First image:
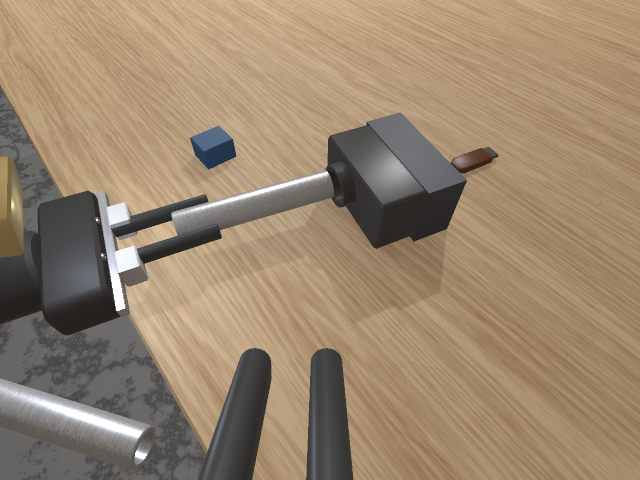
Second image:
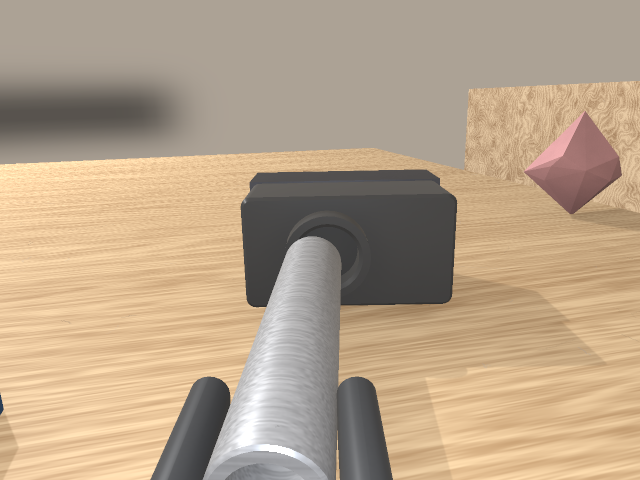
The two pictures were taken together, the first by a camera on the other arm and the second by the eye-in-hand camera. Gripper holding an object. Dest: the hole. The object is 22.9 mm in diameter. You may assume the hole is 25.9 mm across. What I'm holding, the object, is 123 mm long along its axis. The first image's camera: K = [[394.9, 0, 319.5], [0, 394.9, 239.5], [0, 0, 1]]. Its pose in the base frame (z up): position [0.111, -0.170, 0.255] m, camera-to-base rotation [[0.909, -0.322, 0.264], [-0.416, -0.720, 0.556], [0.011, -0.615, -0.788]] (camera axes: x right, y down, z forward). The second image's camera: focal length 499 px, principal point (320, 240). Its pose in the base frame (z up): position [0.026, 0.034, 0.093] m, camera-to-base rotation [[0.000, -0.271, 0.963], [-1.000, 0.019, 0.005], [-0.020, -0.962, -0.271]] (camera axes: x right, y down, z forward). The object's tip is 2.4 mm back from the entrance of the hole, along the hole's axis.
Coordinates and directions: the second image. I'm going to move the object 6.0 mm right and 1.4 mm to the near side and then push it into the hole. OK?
No. Swing the object's tail end 3° right, pivoting on its tip. Then make that move, and guide it straight in.
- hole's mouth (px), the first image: (334, 186)
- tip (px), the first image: (328, 184)
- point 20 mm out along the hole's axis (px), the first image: (311, 194)
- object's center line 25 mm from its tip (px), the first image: (299, 192)
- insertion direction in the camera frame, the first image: [0.91, -0.32, 0.26]
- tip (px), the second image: (312, 263)
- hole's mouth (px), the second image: (327, 258)
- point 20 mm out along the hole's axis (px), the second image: (328, 275)
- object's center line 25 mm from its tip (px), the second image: (308, 286)
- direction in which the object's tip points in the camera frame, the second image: [0.05, -0.28, 0.96]
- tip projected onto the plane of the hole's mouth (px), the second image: (313, 261)
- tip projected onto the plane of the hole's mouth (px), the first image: (331, 183)
